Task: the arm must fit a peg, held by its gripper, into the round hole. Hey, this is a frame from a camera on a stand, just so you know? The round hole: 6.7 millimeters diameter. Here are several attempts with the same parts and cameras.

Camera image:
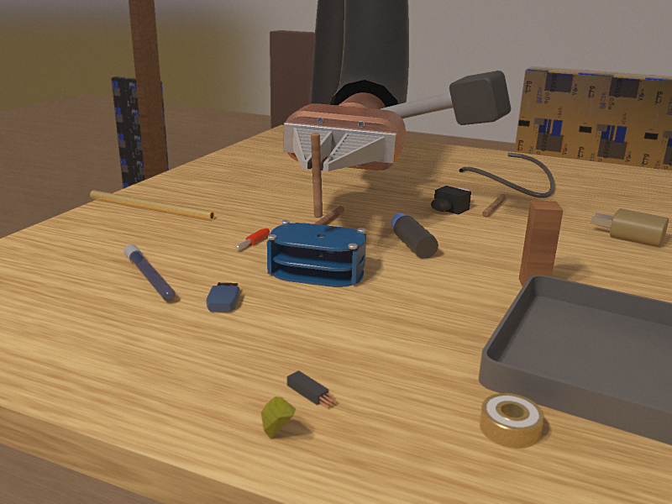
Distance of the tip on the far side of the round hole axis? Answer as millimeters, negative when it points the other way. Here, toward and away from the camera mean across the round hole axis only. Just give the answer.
+2.4
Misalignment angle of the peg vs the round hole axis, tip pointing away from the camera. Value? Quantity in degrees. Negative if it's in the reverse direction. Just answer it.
+1
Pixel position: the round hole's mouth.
(321, 235)
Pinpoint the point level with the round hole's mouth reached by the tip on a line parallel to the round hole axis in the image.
(318, 234)

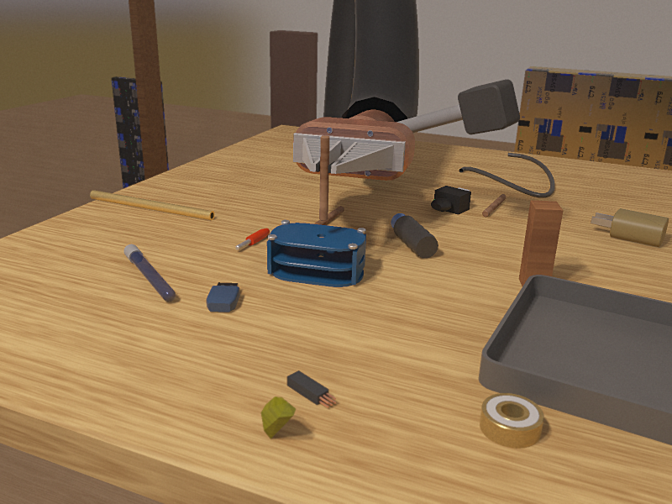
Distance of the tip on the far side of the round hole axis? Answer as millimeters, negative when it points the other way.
+0.3
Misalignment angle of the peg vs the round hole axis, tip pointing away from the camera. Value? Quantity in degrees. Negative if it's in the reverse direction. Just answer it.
0
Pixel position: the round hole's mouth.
(321, 235)
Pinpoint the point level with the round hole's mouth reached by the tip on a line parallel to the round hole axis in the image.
(323, 235)

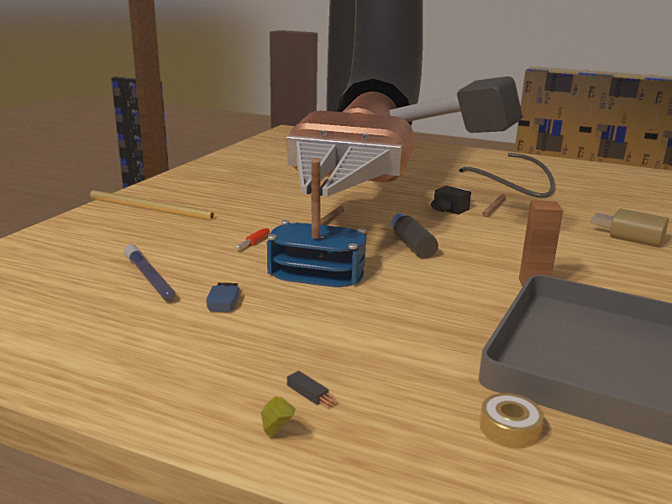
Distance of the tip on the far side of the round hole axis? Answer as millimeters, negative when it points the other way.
-9.3
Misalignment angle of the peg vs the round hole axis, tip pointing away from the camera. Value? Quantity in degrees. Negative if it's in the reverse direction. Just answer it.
+11
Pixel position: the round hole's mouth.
(321, 235)
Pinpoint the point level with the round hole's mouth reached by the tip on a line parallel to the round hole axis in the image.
(316, 240)

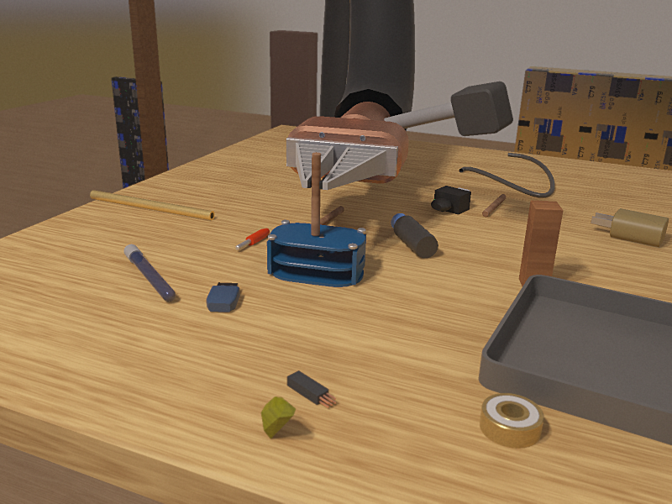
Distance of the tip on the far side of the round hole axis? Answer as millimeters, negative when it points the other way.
-1.0
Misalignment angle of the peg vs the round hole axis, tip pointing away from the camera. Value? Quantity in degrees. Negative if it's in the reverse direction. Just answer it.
0
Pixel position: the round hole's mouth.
(321, 235)
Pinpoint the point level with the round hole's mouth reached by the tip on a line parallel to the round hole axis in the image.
(315, 236)

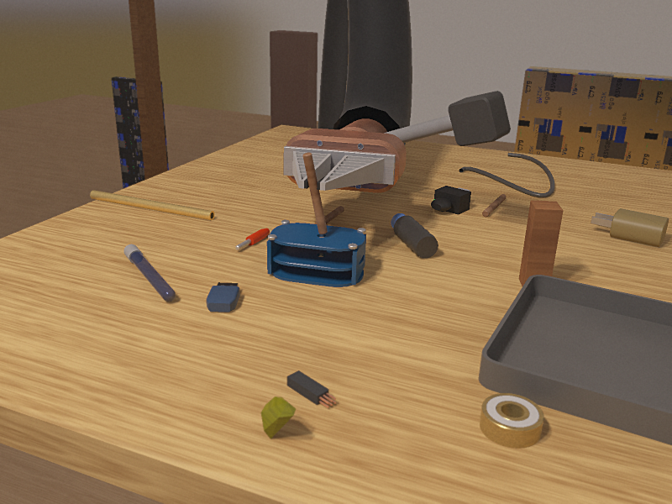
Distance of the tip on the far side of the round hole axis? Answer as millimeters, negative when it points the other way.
-2.0
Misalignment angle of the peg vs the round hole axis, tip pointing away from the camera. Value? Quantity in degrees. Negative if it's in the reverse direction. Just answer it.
+5
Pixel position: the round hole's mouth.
(321, 235)
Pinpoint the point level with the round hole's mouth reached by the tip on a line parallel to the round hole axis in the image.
(323, 236)

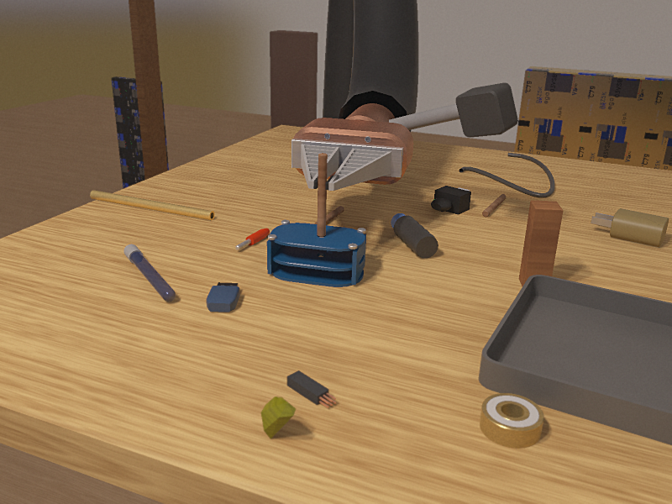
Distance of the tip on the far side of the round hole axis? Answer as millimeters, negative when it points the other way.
0.0
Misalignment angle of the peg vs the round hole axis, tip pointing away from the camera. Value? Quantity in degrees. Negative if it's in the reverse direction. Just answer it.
0
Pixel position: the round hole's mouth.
(321, 235)
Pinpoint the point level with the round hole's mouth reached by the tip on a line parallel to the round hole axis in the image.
(321, 235)

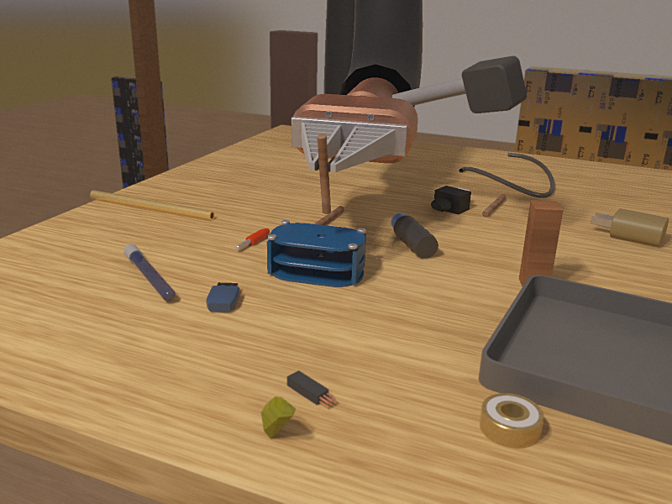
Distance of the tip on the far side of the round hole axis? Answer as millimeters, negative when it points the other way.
-1.5
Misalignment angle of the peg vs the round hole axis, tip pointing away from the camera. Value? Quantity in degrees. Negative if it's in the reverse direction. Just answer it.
+14
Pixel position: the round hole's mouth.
(321, 235)
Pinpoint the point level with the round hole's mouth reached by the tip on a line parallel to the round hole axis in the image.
(326, 236)

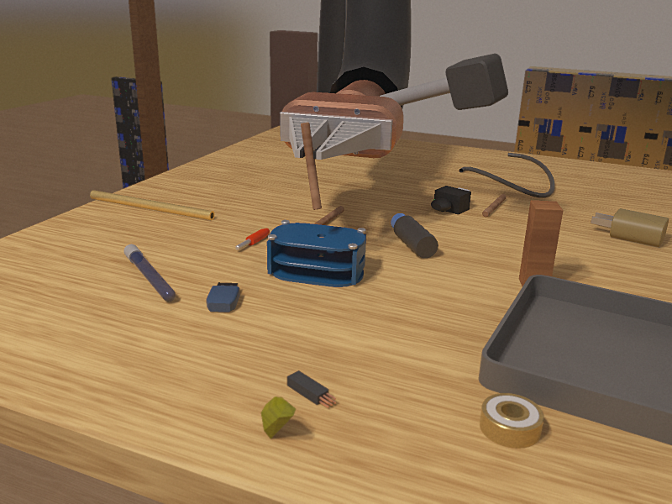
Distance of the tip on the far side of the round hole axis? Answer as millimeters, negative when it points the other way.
-5.7
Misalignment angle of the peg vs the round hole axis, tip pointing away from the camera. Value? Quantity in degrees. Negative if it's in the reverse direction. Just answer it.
-14
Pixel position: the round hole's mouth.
(321, 235)
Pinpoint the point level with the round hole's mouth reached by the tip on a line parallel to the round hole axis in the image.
(316, 238)
